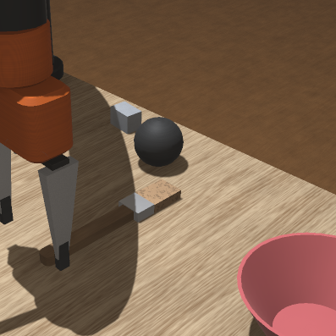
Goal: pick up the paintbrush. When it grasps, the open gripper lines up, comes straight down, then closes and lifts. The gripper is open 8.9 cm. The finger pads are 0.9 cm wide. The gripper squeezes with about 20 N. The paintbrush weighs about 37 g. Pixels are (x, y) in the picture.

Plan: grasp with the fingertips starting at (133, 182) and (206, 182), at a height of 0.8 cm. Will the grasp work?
No
